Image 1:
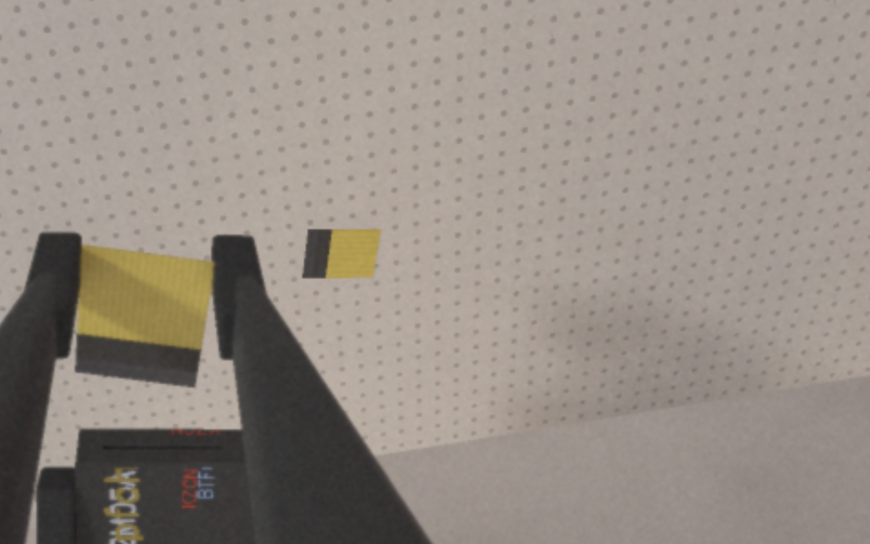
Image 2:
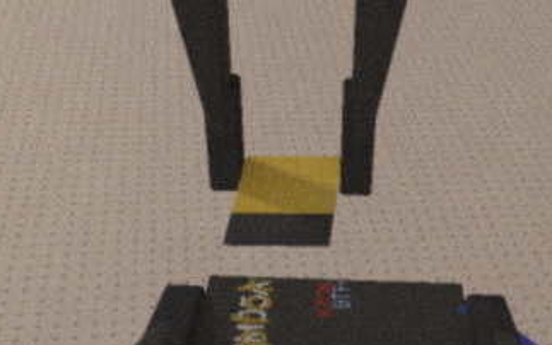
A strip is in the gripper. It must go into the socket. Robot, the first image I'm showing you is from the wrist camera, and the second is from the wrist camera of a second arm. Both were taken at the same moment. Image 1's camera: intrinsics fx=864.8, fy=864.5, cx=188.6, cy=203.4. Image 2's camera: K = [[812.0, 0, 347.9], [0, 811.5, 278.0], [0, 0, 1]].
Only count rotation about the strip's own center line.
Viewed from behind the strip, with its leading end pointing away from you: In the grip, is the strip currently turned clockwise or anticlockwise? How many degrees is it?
Clockwise, 6 degrees
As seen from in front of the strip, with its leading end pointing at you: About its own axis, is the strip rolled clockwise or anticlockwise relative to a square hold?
Anticlockwise
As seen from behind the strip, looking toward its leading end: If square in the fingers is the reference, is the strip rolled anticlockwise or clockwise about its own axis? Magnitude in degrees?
Clockwise, 6 degrees
